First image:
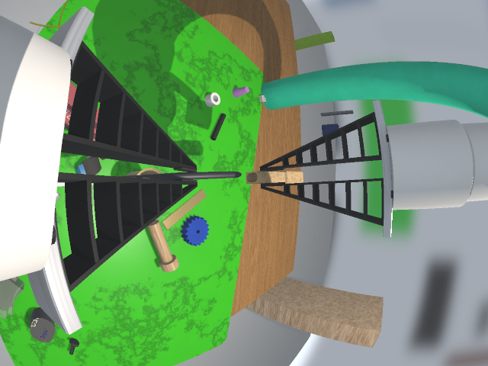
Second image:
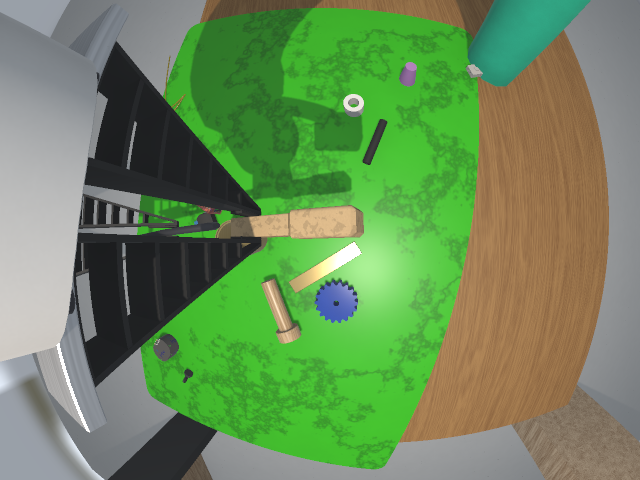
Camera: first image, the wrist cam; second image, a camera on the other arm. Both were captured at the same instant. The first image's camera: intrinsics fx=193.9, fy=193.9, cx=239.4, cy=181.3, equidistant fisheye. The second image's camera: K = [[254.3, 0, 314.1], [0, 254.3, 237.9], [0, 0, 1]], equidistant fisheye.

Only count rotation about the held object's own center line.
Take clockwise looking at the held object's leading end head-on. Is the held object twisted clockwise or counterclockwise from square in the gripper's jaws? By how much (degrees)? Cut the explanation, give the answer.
8 degrees counterclockwise

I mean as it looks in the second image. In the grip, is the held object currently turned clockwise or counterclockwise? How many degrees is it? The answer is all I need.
8 degrees counterclockwise

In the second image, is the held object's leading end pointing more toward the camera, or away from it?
Toward
